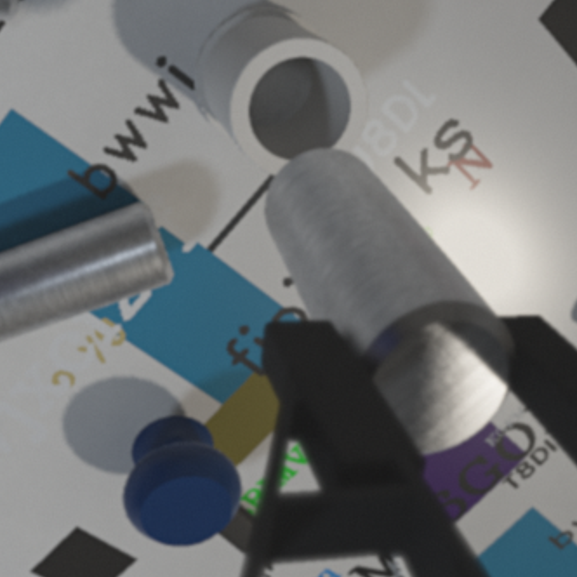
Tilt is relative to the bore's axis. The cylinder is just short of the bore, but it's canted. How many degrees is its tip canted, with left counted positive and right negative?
-3°

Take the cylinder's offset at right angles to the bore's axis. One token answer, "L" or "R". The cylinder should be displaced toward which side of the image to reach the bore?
R

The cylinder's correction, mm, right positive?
6.7 mm

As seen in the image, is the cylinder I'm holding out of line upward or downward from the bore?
downward
